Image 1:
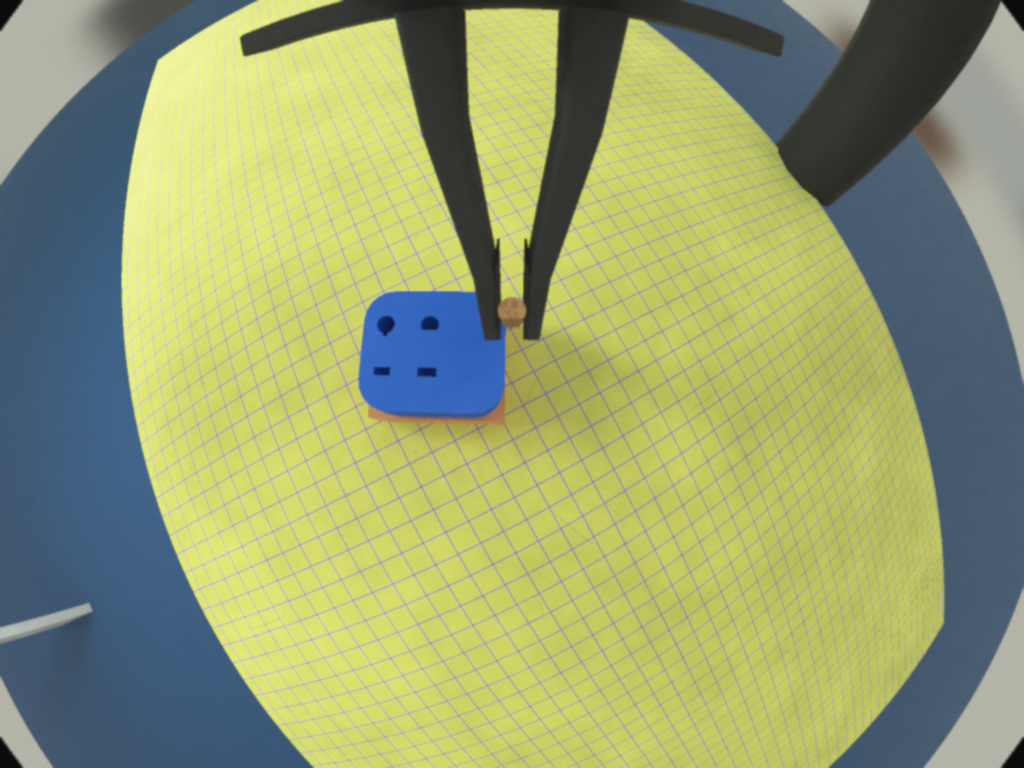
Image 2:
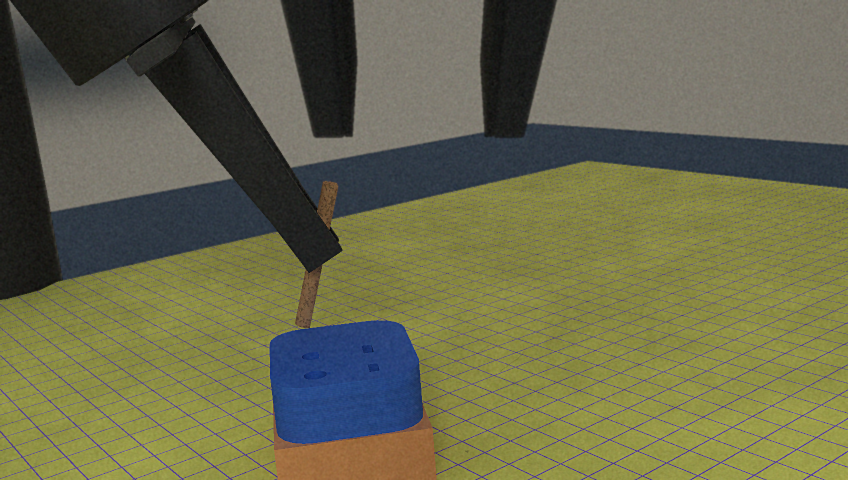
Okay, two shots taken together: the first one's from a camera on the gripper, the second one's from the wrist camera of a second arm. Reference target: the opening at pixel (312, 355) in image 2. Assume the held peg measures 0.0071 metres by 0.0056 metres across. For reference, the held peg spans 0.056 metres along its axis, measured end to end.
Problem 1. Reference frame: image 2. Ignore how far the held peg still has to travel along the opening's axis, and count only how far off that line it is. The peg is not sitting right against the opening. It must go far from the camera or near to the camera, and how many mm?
Near to the camera, by 33 mm.
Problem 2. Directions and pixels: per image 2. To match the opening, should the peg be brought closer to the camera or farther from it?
Closer
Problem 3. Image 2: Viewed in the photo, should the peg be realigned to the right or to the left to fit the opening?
Right
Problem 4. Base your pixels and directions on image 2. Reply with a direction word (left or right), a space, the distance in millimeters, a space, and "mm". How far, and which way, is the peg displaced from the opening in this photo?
left 2 mm
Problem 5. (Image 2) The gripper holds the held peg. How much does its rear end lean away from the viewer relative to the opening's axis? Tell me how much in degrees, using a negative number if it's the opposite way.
-3.6
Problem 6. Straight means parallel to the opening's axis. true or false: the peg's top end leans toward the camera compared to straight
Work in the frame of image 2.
true
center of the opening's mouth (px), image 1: [429, 324]
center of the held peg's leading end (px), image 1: [511, 322]
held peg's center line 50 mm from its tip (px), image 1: [511, 312]
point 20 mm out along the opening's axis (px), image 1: [422, 306]
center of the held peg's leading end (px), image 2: [304, 324]
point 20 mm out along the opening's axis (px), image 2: [306, 301]
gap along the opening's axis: 1 mm
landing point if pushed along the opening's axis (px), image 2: [304, 326]
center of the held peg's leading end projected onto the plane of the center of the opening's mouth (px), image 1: [511, 323]
